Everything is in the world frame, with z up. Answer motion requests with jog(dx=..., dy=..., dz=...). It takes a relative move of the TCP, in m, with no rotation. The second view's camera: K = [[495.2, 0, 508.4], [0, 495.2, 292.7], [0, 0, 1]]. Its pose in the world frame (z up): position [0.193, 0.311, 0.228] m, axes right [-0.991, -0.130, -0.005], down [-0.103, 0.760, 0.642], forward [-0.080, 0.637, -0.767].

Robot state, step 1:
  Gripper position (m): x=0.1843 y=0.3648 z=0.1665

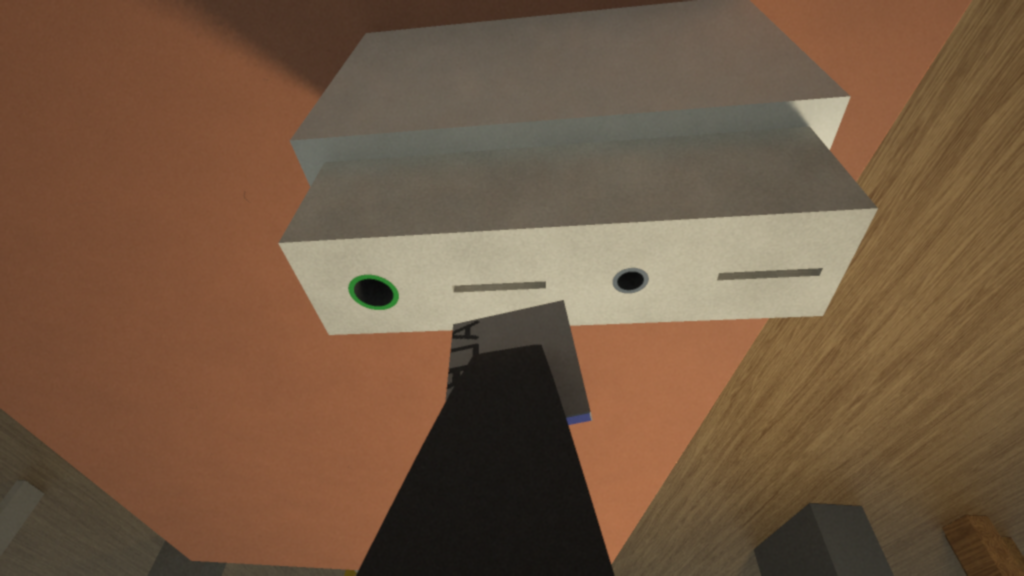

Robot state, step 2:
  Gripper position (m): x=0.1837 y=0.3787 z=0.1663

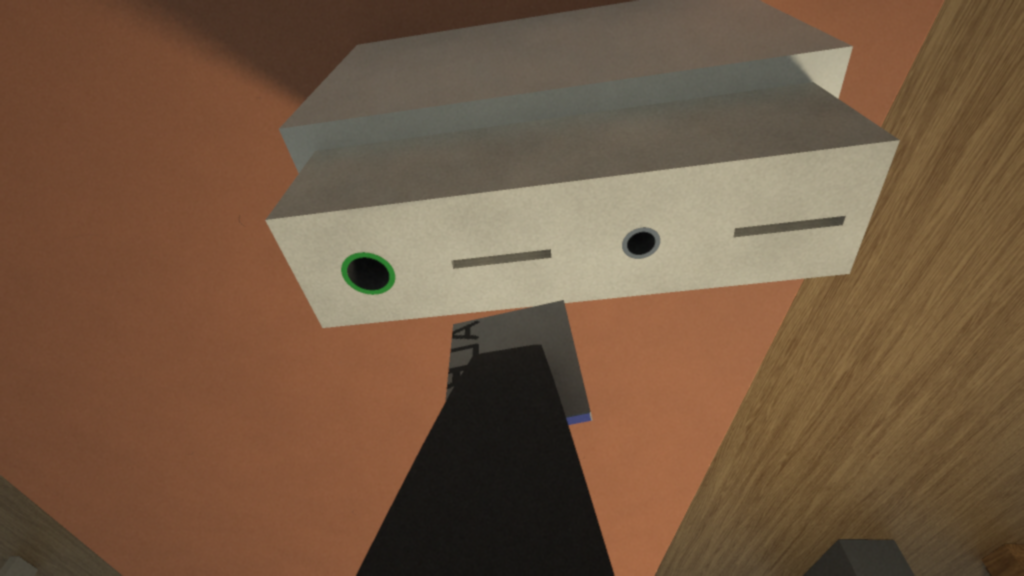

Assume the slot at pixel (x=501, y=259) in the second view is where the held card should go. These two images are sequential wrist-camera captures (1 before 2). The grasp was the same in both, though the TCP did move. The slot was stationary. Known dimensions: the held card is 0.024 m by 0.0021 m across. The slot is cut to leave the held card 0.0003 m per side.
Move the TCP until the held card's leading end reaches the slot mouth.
jog(dx=0.0019, dy=0.0006, dz=-0.0207)
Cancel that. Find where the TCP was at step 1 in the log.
x=0.1843 y=0.3648 z=0.1665
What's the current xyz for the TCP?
x=0.1837 y=0.3787 z=0.1663
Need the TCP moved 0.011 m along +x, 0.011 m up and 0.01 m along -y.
jog(dx=0.0110, dy=-0.0100, dz=0.0110)
